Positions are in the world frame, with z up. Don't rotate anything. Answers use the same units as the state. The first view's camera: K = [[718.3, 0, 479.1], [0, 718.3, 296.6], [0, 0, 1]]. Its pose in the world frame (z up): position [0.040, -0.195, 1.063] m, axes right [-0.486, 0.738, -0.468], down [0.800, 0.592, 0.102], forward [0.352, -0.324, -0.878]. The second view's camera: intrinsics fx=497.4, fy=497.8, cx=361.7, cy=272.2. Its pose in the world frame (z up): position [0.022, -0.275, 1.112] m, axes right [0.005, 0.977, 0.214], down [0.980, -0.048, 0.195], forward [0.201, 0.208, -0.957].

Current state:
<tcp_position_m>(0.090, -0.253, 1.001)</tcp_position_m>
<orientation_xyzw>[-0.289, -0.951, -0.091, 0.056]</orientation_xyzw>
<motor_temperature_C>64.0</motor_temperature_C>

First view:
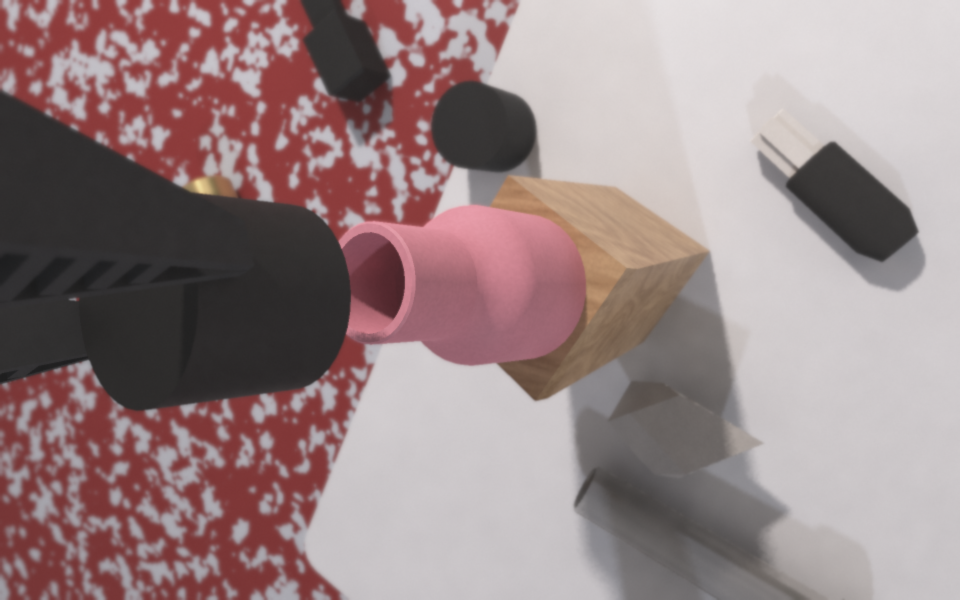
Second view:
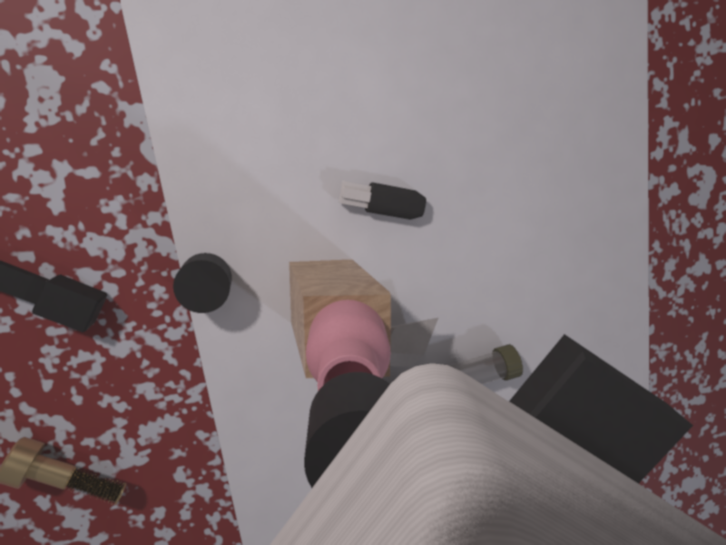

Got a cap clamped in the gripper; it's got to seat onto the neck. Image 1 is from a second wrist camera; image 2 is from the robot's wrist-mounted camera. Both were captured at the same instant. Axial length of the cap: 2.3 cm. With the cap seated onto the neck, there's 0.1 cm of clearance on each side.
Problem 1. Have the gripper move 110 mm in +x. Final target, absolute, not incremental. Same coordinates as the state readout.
(0.200, -0.253, 1.001)
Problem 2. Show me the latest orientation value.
[-0.289, -0.951, -0.091, 0.056]
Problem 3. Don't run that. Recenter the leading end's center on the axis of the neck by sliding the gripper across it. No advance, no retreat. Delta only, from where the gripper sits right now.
(-0.002, -0.002, 0.000)
